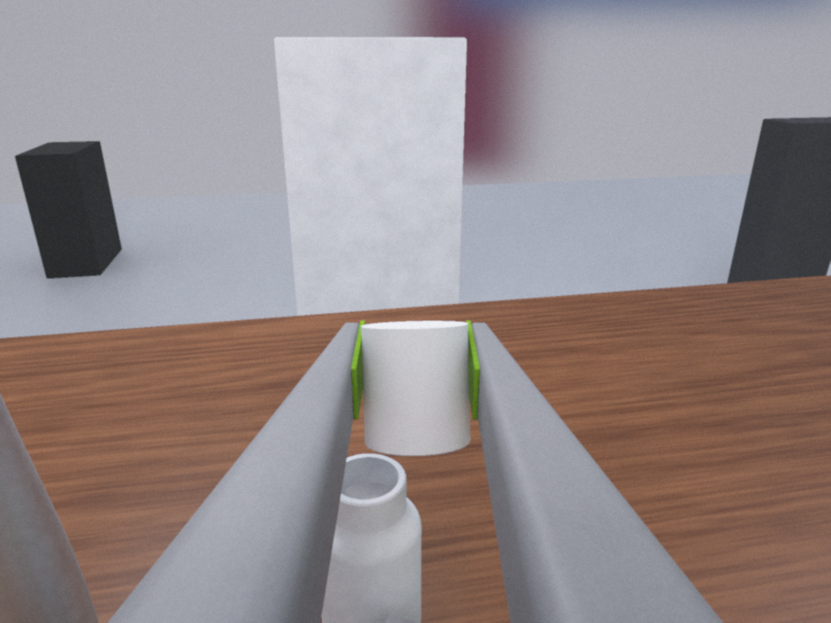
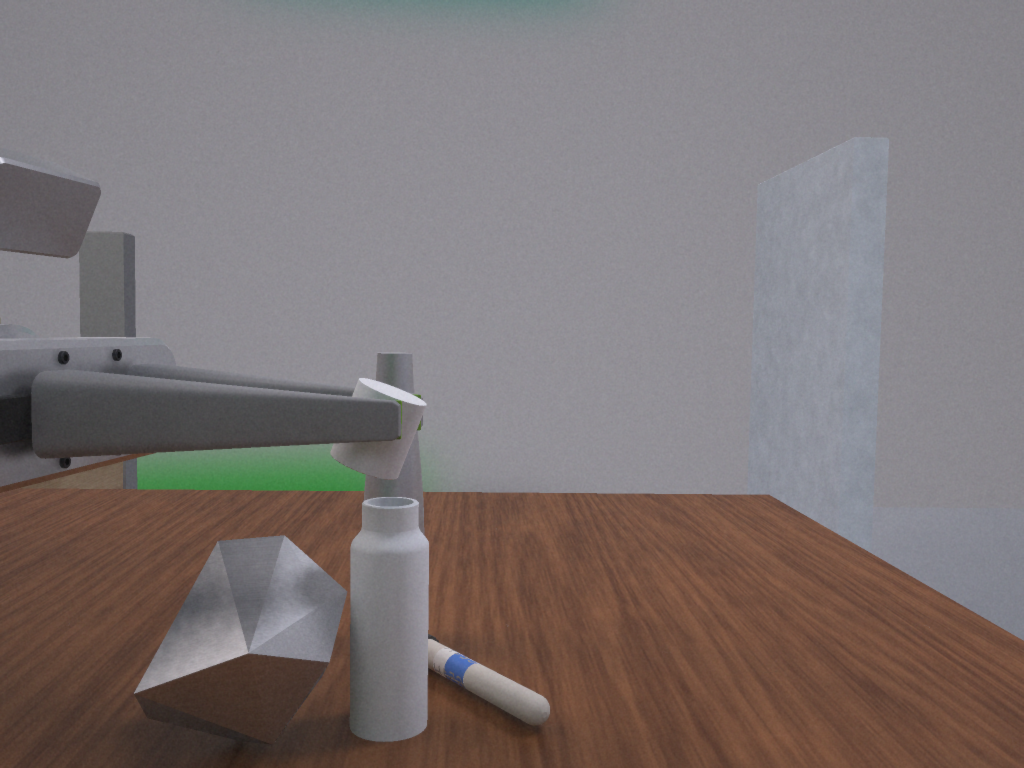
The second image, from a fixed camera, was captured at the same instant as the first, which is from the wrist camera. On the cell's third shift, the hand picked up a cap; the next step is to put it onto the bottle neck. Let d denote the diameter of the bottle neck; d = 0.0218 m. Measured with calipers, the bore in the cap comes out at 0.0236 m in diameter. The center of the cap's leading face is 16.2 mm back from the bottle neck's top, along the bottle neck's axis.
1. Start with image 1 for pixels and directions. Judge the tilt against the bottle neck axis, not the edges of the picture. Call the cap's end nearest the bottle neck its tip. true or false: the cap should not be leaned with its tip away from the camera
false
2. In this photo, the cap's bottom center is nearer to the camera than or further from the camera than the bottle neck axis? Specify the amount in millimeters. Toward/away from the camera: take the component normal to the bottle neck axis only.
Nearer, 6.9 mm
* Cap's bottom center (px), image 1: [417, 441]
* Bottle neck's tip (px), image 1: [366, 477]
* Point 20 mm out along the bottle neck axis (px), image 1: [363, 415]
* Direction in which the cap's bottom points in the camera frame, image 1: [0.03, 1.00, 0.05]
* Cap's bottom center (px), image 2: [364, 465]
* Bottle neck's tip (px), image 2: [390, 502]
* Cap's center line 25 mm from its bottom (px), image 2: [388, 403]
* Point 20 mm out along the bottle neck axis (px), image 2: [390, 450]
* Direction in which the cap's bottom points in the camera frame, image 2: [-0.37, 0.92, 0.09]
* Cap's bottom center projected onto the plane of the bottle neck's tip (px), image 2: [363, 508]
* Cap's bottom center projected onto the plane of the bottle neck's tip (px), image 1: [417, 492]
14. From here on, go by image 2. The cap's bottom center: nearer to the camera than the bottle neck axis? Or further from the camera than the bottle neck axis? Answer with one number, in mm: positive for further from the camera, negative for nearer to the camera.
-11.6
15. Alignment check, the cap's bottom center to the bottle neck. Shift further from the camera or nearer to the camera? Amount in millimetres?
Further, 11.6 mm
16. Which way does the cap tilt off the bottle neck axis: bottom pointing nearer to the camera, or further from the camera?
Further
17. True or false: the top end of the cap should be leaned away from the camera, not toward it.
True
